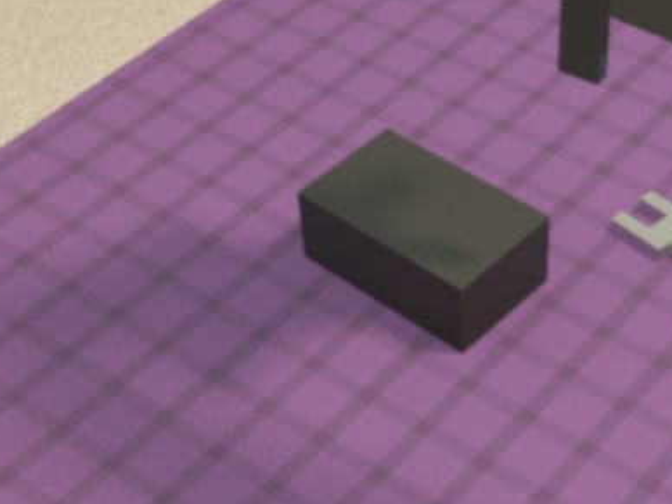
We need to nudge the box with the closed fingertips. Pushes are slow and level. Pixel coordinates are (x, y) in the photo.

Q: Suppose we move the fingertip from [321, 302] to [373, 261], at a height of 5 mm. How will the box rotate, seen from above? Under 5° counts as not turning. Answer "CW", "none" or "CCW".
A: CW
